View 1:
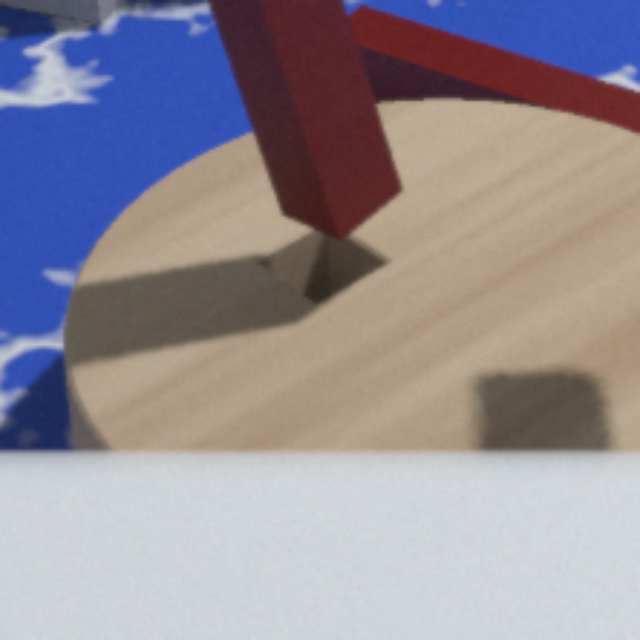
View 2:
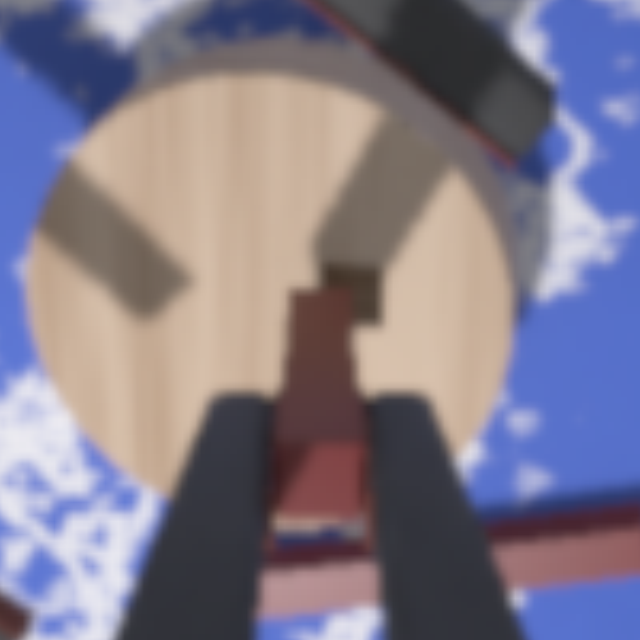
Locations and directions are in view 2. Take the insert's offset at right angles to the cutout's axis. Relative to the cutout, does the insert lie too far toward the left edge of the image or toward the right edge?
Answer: It lies too far toward the left edge.
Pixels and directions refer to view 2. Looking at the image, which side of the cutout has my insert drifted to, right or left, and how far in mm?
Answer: Left, 2.7 mm
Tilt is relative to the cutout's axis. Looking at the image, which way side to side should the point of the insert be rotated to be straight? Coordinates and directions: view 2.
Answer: Right
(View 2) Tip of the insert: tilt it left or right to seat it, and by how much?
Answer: Right by 5°
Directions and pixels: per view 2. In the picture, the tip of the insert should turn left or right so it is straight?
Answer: right
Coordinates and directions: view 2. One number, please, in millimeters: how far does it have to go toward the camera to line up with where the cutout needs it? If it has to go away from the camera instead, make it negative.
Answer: +1.2 mm
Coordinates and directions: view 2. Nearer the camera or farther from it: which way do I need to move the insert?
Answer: Nearer the camera.
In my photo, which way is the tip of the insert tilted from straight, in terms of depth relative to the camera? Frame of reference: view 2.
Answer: Away from the camera
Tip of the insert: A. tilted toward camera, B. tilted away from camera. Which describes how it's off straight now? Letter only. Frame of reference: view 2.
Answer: B
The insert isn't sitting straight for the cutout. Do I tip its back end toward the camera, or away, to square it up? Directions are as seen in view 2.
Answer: Away
